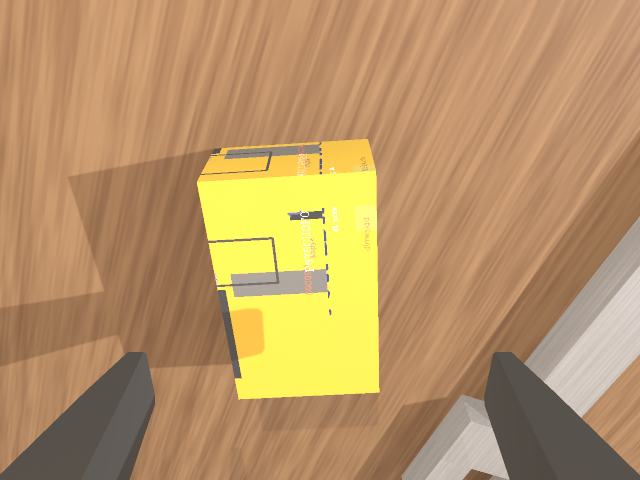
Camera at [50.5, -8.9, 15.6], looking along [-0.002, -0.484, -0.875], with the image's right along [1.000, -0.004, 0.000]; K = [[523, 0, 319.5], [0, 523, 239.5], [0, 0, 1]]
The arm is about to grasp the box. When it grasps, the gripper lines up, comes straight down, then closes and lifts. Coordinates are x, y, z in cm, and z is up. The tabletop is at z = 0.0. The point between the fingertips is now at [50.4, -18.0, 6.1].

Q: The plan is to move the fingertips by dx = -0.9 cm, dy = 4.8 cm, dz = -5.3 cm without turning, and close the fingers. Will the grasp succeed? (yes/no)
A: no
